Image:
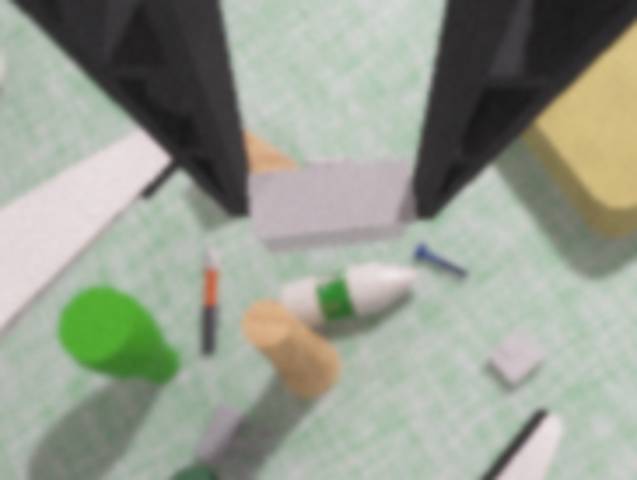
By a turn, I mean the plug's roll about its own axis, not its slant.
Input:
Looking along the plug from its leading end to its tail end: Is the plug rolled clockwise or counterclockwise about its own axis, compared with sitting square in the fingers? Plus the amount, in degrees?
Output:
7 degrees clockwise

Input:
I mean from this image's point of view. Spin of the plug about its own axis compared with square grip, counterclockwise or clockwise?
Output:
Counterclockwise

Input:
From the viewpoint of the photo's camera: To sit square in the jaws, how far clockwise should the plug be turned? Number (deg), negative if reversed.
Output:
7
